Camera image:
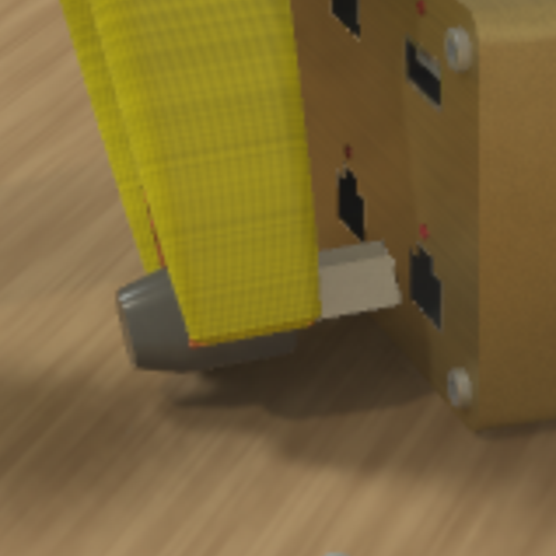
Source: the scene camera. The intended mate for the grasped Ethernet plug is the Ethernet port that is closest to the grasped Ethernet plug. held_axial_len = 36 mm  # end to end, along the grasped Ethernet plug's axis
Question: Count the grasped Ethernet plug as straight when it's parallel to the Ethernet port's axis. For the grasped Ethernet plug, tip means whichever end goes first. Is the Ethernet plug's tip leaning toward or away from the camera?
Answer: It's leaning toward the camera.

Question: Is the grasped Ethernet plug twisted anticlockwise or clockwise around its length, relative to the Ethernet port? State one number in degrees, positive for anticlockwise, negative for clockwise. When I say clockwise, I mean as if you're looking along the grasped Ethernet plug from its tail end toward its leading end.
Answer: 25

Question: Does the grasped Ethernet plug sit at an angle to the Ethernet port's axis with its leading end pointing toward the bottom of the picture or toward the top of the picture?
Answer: up

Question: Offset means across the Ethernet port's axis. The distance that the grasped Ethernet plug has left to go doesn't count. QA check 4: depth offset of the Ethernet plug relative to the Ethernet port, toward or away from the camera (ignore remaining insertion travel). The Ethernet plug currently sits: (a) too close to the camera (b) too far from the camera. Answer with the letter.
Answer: b

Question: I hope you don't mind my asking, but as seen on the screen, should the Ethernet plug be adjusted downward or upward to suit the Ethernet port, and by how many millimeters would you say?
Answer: Downward, 1.9 mm
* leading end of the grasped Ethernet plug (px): [389, 280]
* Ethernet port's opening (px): [425, 290]
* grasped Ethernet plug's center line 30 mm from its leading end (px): [172, 321]
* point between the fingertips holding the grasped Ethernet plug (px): [245, 337]
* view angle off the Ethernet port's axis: 72°
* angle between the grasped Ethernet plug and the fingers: 90°
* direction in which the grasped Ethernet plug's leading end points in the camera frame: [0.93, -0.23, 0.28]
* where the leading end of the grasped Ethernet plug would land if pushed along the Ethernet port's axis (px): [413, 277]
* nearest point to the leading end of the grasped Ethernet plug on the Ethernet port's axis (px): [400, 293]
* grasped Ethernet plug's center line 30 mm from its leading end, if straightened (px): [174, 309]
